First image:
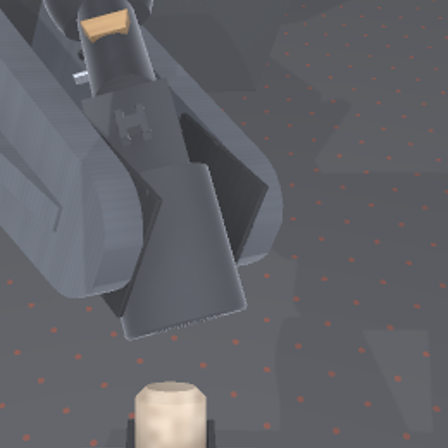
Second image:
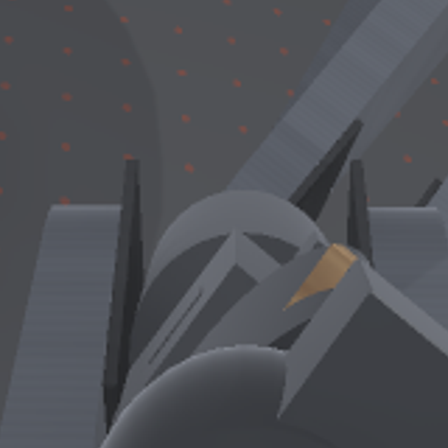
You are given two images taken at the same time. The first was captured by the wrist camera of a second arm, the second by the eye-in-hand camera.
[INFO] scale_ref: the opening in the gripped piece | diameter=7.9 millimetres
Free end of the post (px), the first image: (170, 386)
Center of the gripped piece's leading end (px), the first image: (187, 324)
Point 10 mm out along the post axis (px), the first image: (170, 289)
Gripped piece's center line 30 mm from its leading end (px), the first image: (118, 64)
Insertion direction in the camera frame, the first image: [0.00, 1.00, -0.09]
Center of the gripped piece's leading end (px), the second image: (243, 289)
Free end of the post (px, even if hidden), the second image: (276, 304)
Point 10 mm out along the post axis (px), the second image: (261, 298)
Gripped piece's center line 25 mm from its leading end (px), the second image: (245, 406)
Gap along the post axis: 0.6 cm
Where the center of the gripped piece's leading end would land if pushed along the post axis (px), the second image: (253, 294)
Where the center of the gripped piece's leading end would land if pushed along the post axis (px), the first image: (187, 385)
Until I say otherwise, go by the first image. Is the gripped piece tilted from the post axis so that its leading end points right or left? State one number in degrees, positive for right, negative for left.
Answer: 15
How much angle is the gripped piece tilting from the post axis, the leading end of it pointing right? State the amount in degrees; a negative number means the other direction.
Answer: 15
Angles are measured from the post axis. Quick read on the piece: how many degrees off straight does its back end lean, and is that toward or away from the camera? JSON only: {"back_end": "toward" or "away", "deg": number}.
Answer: {"back_end": "away", "deg": 8}
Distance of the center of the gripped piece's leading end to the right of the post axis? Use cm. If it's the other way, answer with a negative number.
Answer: 0.2
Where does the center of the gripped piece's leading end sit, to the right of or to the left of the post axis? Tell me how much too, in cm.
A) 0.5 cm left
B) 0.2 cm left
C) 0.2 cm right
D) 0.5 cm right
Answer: C
